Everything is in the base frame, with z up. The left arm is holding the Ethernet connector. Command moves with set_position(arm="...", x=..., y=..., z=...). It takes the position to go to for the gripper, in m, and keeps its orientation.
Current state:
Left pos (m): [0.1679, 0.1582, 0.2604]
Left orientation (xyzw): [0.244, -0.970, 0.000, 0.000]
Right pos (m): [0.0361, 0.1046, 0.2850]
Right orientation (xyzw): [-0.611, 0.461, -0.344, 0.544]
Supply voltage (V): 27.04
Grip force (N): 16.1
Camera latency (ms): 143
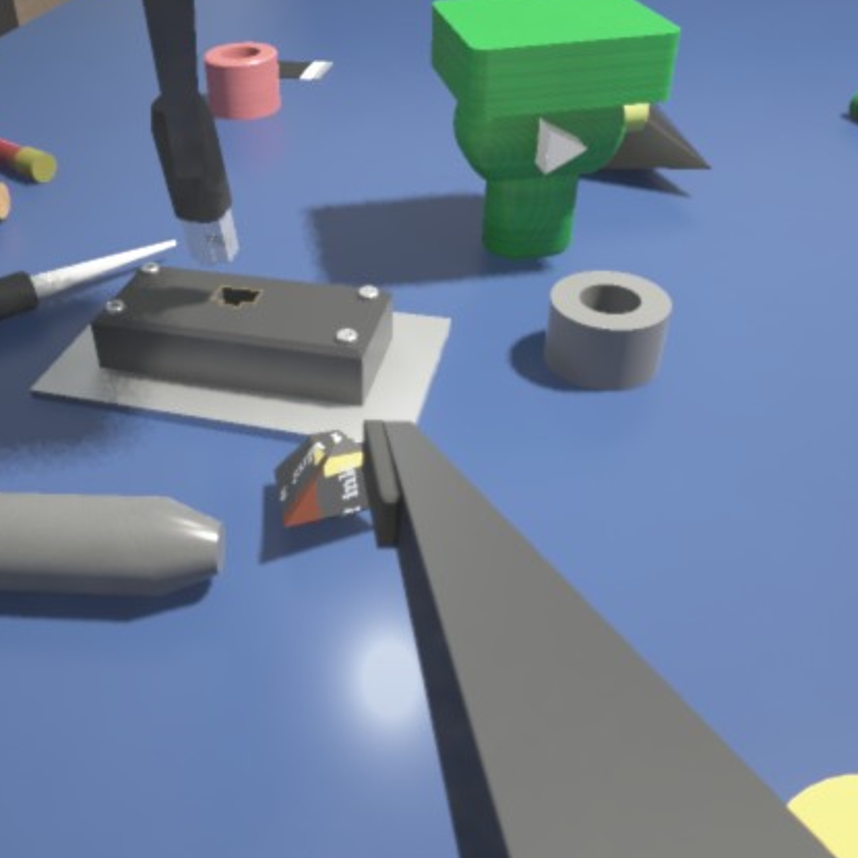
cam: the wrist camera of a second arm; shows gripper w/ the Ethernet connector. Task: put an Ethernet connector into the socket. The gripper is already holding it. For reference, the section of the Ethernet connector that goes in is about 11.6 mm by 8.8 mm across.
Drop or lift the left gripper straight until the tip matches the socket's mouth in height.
set_position(arm="left", x=0.1679, y=0.1582, z=0.2478)
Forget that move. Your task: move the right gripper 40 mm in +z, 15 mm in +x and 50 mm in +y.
set_position(arm="right", x=0.0511, y=0.1546, z=0.3250)
